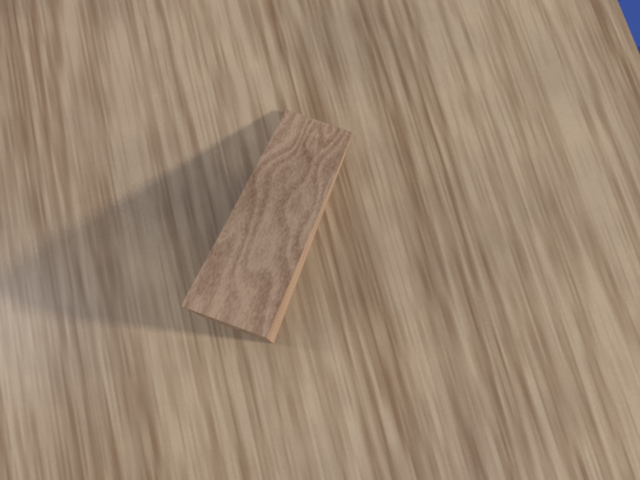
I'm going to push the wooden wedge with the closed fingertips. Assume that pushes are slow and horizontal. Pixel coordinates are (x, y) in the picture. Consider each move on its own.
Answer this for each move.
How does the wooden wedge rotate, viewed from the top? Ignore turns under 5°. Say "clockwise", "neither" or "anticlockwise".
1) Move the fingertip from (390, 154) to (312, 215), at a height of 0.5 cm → anticlockwise
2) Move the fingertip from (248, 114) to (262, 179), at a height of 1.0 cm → clockwise
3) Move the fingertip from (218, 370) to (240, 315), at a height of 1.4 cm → neither
